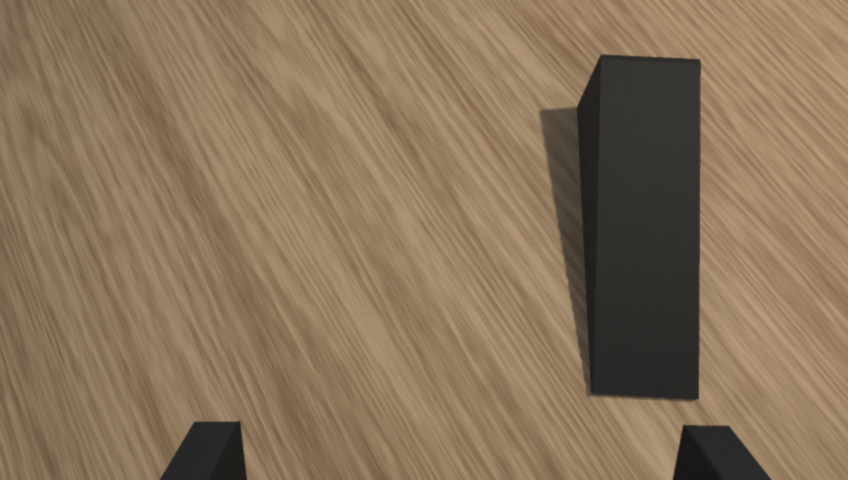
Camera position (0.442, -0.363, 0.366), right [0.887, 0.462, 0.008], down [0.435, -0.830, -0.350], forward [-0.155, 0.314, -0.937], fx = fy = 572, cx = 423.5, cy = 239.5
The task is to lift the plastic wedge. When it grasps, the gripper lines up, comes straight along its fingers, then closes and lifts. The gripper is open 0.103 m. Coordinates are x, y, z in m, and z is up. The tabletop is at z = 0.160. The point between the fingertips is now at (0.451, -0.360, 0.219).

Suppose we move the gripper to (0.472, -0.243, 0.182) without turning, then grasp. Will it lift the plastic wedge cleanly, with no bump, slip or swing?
Yes

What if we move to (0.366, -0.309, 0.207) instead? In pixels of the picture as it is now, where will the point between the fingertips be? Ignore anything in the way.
(282, 170)
